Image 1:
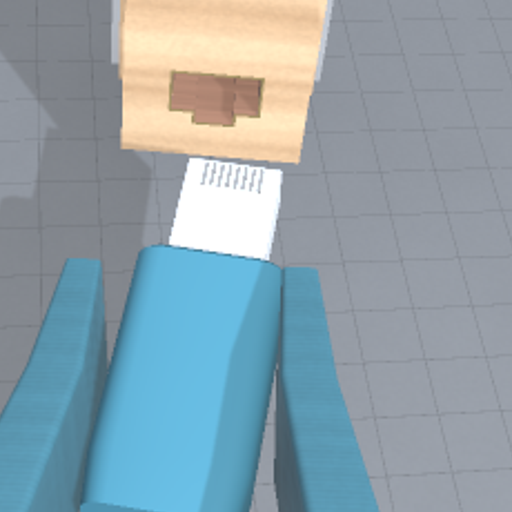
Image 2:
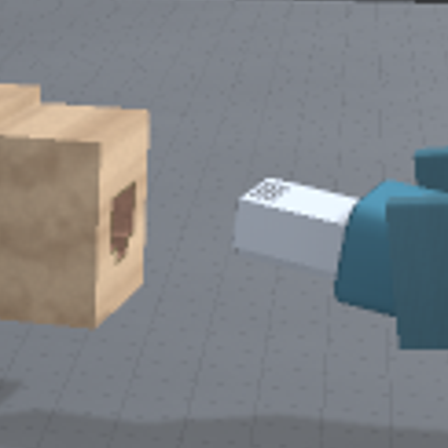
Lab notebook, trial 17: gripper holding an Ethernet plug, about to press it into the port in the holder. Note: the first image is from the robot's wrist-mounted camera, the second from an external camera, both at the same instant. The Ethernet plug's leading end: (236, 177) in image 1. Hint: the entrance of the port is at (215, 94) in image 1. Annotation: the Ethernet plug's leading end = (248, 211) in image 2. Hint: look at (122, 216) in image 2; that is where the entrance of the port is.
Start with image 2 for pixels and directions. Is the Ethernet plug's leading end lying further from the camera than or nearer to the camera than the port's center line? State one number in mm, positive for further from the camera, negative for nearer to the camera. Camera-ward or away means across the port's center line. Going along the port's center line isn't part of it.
2.9
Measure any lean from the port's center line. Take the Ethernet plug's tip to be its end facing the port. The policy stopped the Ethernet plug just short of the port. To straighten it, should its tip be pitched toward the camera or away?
Its tip should be pitched toward the camera.
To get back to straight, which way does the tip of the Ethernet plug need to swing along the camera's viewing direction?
Toward the camera
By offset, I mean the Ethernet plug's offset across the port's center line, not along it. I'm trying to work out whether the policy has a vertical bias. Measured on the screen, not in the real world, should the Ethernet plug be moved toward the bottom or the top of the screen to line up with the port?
Bottom
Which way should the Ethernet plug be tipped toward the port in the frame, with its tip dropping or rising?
dropping
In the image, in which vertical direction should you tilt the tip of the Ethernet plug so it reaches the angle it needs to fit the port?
Down
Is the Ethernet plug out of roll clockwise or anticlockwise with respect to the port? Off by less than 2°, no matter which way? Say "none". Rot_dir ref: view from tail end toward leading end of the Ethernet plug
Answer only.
Anticlockwise
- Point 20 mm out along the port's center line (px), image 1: (207, 206)
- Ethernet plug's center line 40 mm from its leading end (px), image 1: (171, 473)
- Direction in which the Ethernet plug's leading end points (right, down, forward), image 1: [0.17, -0.80, 0.57]
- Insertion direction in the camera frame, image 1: [0.03, -0.73, 0.68]
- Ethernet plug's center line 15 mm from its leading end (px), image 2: (359, 239)
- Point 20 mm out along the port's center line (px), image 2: (273, 229)
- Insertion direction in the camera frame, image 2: [-0.93, -0.09, 0.35]
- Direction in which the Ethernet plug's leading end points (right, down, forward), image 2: [-0.87, -0.25, 0.43]
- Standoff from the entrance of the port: 16.0 mm
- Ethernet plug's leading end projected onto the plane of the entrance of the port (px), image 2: (129, 201)
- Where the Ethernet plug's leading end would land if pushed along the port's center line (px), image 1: (241, 88)
